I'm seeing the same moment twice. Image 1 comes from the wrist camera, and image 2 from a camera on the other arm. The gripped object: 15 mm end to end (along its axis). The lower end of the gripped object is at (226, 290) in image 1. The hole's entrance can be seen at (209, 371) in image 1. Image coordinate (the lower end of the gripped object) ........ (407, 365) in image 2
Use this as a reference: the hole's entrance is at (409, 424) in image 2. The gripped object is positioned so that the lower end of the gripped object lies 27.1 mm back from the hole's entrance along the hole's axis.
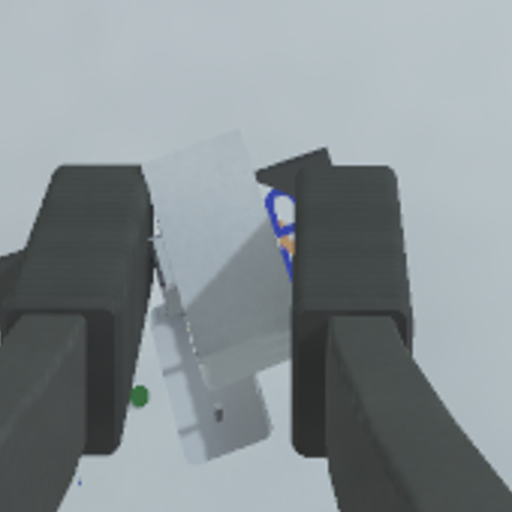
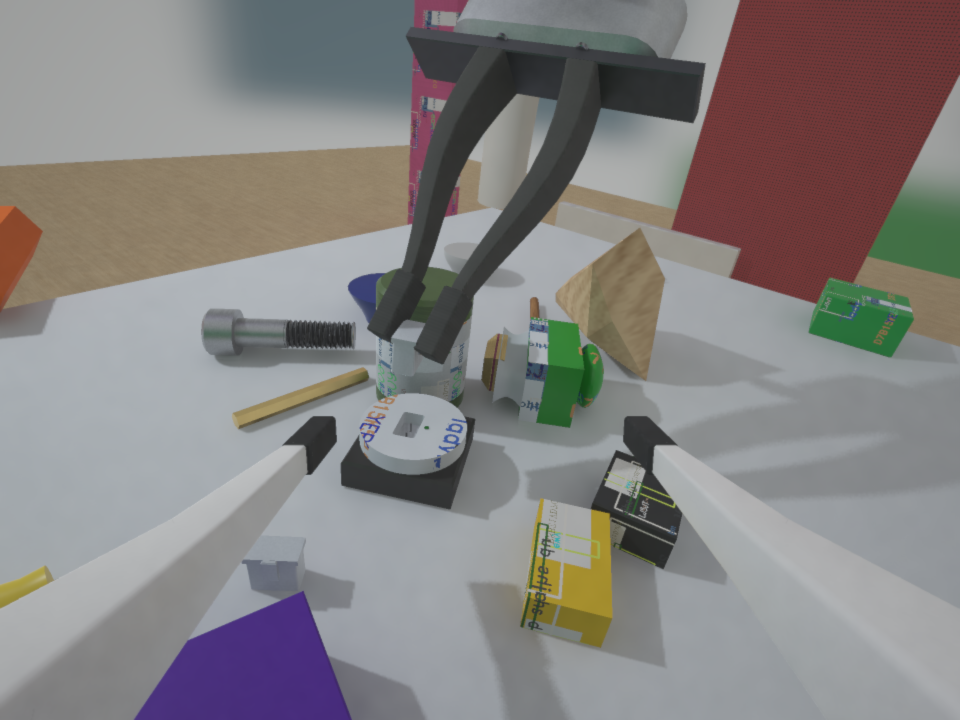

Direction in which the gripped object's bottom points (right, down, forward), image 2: [-0.14, 0.86, 0.48]
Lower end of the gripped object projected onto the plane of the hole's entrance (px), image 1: (230, 376)

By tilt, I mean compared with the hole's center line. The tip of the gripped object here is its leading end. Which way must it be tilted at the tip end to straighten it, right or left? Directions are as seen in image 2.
right

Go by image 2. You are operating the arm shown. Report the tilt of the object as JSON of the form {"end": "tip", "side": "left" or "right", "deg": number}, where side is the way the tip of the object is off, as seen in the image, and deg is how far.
{"end": "tip", "side": "left", "deg": 2}
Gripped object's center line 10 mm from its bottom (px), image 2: (409, 342)

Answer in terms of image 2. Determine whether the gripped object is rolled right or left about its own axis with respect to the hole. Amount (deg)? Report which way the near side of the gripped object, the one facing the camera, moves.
1° right
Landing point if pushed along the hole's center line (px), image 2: (405, 421)

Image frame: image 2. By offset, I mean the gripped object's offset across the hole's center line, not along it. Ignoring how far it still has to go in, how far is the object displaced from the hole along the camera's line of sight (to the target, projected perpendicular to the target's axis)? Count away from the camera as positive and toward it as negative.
+1.7 mm
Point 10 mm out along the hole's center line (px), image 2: (409, 404)

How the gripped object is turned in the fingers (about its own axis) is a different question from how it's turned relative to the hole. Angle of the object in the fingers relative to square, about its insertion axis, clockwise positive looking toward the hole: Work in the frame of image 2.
-20°

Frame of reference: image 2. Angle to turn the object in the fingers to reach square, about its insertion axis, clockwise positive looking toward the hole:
+20°

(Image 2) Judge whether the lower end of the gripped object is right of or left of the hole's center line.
Left

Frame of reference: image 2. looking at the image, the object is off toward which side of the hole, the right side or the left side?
the left side
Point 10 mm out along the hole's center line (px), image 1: (206, 341)
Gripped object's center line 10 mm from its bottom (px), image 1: (222, 256)
